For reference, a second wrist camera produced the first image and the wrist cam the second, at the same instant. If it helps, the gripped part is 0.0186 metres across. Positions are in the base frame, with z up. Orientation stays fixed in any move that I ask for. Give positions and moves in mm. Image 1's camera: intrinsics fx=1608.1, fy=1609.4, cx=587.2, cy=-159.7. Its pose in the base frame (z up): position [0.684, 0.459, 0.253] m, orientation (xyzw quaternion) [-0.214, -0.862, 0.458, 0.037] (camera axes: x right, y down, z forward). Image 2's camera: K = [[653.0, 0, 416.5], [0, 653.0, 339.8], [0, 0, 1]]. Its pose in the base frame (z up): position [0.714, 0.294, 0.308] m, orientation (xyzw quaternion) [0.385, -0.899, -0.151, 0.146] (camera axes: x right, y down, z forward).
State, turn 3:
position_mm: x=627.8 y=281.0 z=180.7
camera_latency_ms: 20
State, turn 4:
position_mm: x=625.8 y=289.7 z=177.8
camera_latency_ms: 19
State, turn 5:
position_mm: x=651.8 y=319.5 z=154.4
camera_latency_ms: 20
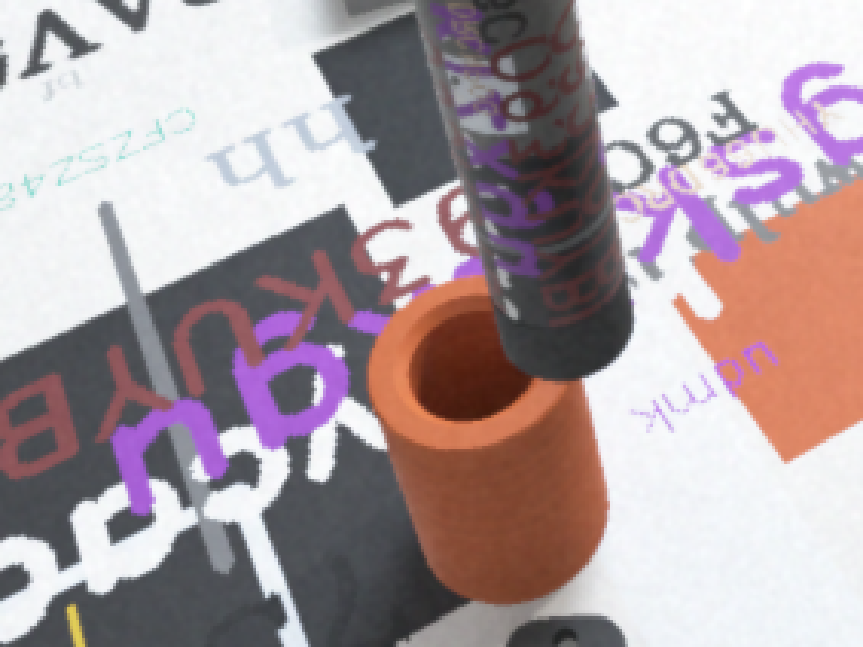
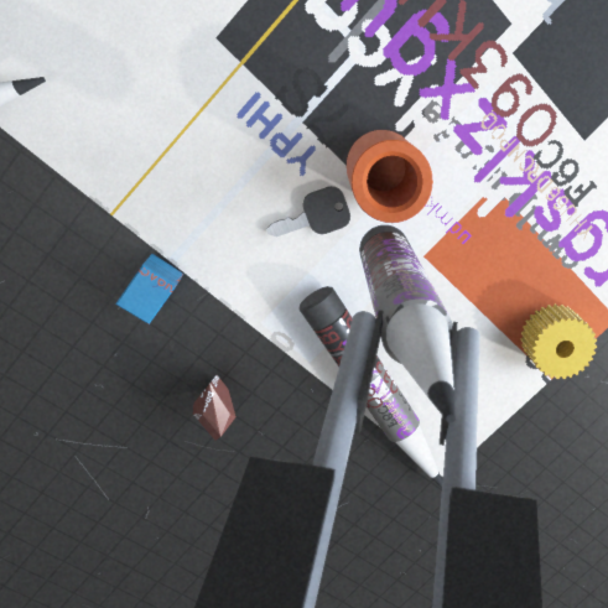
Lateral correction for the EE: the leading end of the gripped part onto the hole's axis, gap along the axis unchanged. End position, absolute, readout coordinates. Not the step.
x=663.4 y=301.3 z=154.4
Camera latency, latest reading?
20 ms
